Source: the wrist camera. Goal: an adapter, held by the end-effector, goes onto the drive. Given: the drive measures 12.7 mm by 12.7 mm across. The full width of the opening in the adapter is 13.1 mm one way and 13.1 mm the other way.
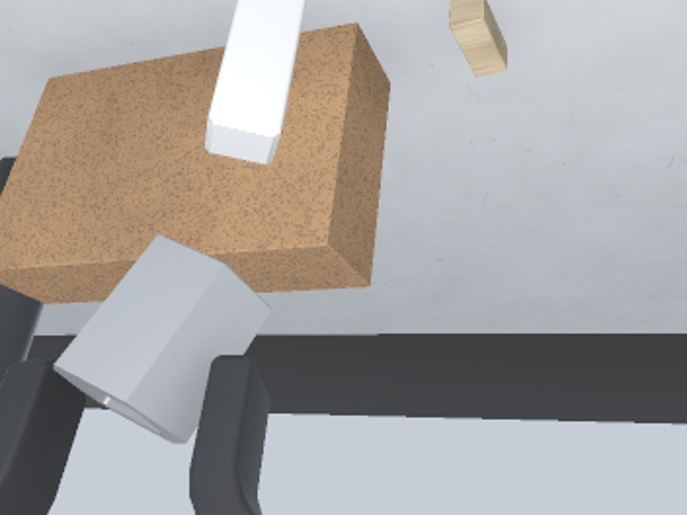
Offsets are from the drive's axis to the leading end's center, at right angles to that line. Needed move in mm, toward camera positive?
11.6 mm

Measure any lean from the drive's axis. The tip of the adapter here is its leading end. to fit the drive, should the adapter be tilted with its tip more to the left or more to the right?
left

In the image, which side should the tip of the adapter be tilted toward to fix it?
Left

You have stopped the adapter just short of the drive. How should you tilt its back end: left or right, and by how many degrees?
Right, 22°
